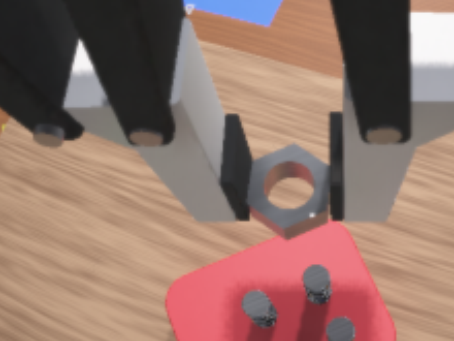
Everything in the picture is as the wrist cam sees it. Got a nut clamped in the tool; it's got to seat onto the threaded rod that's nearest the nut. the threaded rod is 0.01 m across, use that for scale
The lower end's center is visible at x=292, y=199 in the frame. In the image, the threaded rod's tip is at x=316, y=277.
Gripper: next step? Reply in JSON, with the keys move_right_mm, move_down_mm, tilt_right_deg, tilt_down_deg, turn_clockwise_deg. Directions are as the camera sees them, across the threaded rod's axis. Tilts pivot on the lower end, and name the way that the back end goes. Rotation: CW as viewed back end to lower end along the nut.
{"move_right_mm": 1.7, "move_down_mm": -1.6, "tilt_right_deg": 0, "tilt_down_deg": 0, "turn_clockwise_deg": 0}
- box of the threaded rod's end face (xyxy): [302, 263, 330, 290]
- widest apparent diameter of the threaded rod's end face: 28 px
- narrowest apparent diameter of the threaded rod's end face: 27 px
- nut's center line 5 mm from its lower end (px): x=290, y=191
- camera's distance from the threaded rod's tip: 20.2 cm
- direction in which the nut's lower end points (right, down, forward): [0.05, 0.43, 0.90]
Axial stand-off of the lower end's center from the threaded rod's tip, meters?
Can't tell exactly from nearly end-on: about 0.063 to 0.084 m. A side view would settle it.
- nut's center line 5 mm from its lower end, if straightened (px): x=290, y=191
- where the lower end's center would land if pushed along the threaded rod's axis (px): x=311, y=281
